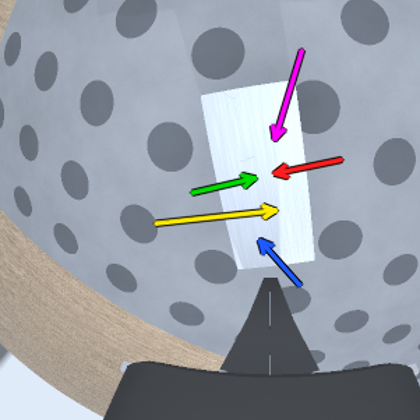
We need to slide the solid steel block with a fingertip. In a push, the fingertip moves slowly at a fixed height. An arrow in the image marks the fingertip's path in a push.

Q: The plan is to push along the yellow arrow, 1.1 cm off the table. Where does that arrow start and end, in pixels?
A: From (156, 223) to (275, 210)

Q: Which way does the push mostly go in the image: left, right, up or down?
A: right

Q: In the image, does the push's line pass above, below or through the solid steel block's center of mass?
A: Below it

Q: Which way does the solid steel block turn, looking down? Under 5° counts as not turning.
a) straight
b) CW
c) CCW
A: c
